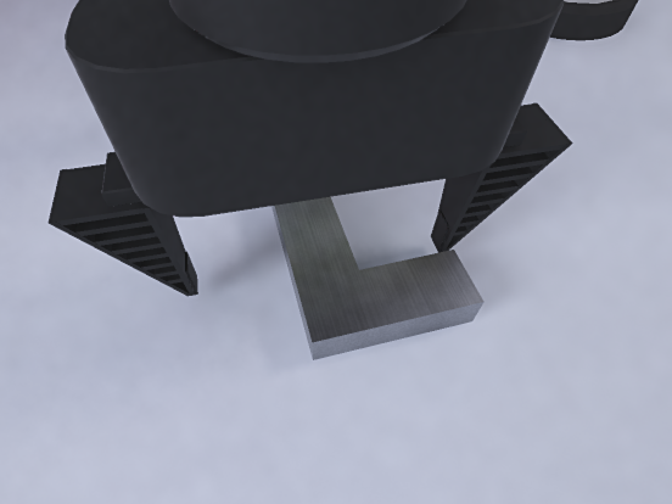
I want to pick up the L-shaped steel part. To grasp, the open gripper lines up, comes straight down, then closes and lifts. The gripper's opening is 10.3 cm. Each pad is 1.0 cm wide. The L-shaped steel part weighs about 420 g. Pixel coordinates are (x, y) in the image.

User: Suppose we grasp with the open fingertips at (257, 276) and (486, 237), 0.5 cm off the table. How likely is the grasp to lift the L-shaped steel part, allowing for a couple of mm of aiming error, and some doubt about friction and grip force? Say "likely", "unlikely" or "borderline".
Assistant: likely
